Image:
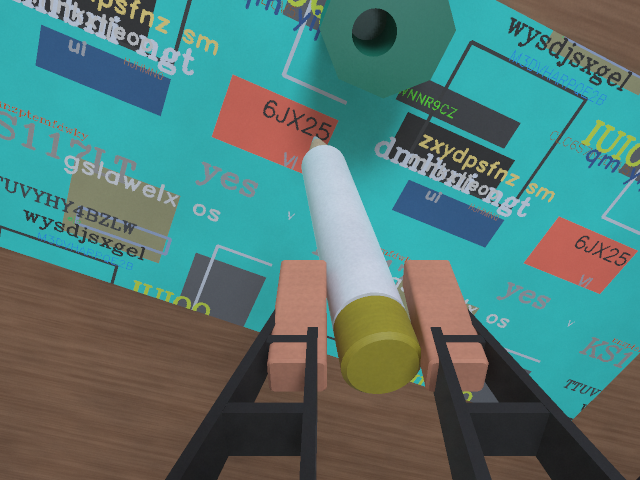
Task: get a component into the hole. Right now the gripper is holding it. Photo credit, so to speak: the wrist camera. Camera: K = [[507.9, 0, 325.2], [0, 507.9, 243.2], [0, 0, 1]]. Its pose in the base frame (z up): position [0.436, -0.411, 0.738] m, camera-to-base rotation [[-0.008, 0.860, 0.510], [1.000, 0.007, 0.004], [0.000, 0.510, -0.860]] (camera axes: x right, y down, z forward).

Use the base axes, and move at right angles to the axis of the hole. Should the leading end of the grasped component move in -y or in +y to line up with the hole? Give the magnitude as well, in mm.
23.7 mm +y

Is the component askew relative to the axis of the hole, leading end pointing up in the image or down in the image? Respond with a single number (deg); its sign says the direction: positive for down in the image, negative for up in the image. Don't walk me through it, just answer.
0

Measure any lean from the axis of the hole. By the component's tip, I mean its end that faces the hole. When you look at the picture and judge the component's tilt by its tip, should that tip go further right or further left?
The tip should go further right.

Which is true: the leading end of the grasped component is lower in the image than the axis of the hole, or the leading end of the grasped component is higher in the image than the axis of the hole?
Lower

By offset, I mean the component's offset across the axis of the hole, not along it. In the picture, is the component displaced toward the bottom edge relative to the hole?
Yes

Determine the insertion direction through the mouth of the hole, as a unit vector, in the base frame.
[0.00, 0.00, -1.00]

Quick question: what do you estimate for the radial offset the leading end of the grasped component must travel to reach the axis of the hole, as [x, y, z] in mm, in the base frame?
[-37.7, 23.7, 0.0]
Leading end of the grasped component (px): (315, 138)
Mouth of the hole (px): (374, 33)
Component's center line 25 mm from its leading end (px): (321, 160)
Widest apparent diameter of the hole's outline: 49 px
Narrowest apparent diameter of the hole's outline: 45 px
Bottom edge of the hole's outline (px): (373, 56)
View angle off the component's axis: 20 degrees
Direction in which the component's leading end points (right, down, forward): [-0.12, -0.51, 0.85]

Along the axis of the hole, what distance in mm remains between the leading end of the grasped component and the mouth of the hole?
Unclear from nearly end-on: probably 8 to 31 mm. A look from the side would help.
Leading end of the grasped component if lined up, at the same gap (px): (378, 40)
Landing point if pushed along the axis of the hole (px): (316, 123)
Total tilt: 7 degrees
